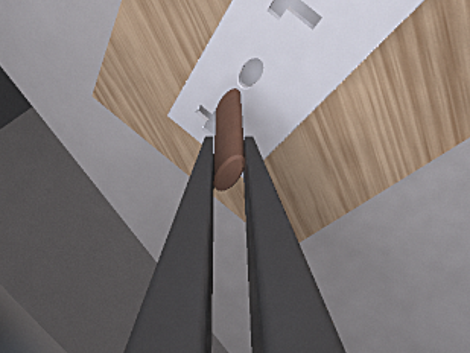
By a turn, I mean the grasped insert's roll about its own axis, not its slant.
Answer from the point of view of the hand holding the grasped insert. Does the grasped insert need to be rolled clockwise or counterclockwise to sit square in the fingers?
Counterclockwise
